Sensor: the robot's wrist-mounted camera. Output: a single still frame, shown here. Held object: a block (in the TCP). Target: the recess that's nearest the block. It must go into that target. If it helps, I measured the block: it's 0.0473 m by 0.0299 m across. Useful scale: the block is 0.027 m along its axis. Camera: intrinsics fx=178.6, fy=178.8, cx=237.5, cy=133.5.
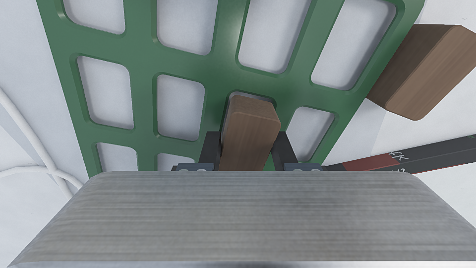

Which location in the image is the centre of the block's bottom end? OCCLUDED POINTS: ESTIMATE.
[244, 127]
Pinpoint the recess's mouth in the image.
[244, 126]
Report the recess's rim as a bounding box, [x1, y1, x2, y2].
[217, 90, 276, 155]
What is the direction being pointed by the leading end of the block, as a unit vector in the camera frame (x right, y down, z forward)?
[-0.01, -0.54, 0.84]
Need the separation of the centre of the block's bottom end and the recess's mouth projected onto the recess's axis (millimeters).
1.1
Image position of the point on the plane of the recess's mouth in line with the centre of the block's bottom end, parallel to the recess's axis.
[244, 126]
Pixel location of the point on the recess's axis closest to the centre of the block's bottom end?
[244, 127]
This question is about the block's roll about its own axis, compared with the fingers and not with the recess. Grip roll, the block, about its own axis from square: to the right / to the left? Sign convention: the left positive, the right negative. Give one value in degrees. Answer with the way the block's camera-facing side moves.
-13
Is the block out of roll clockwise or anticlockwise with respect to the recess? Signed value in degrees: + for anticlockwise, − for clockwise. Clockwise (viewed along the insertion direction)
0
